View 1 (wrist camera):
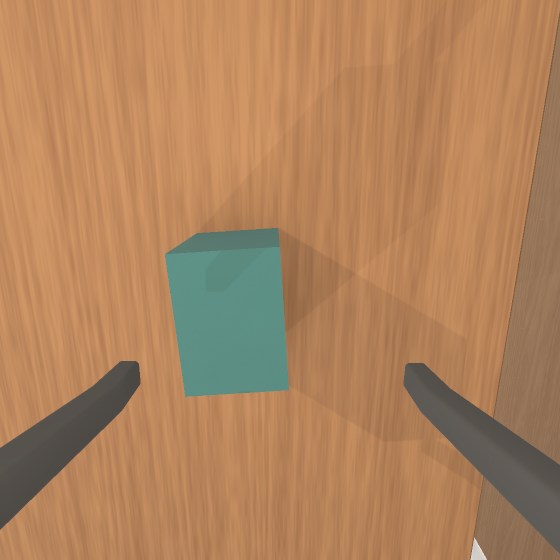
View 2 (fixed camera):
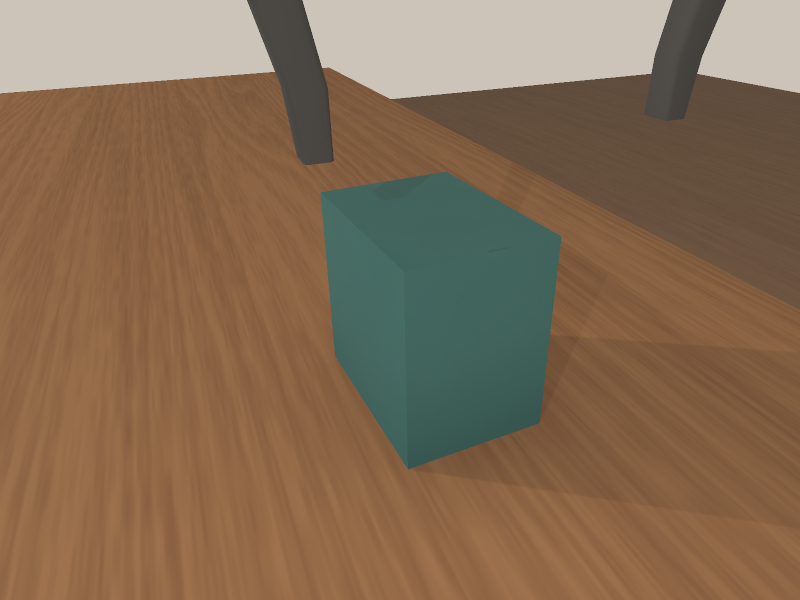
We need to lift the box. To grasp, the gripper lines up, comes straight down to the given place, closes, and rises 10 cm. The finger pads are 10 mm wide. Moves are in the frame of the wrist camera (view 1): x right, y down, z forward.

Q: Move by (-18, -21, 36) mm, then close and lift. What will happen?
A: It's held firmly, and lifts cleanly.

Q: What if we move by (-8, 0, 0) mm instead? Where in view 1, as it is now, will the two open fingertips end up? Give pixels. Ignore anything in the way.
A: (117, 373) and (382, 375)

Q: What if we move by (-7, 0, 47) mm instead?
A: (162, 348) and (356, 350)

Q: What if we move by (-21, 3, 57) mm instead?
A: (140, 351) and (324, 352)

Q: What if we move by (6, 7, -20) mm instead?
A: (134, 415) and (446, 416)

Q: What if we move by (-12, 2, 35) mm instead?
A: (141, 357) and (350, 359)

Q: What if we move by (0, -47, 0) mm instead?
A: (139, 236) and (404, 239)

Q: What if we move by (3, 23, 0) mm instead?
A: (149, 439) and (414, 440)
